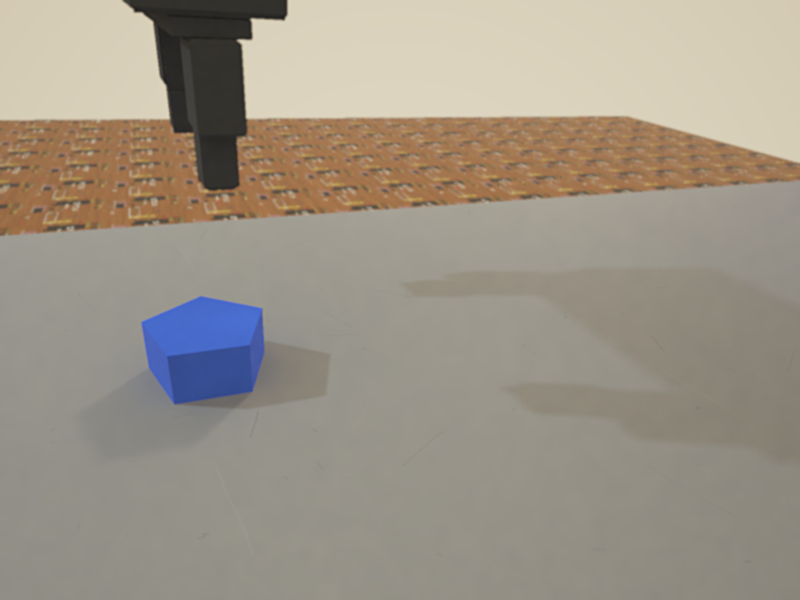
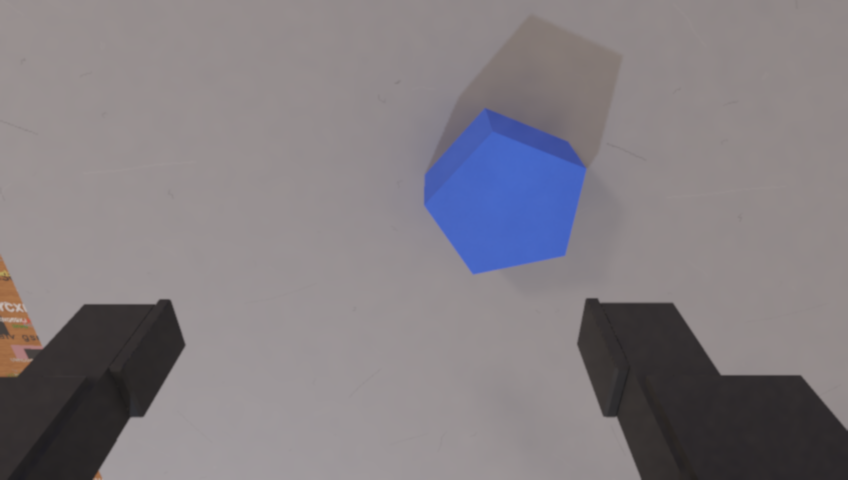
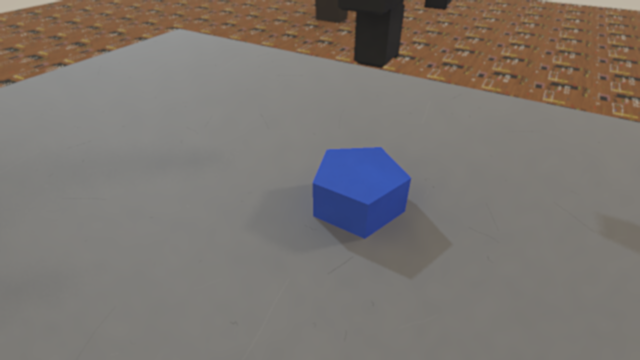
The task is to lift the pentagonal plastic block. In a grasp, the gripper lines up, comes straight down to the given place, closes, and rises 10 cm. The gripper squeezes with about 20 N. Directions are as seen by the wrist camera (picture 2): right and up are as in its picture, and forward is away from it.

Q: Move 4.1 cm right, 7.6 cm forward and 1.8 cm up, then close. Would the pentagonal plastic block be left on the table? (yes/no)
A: no

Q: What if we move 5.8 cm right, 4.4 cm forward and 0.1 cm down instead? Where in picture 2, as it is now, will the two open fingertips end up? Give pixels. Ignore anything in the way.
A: [457, 299] and [738, 298]

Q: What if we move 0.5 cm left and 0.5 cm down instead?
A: [156, 344] and [557, 343]
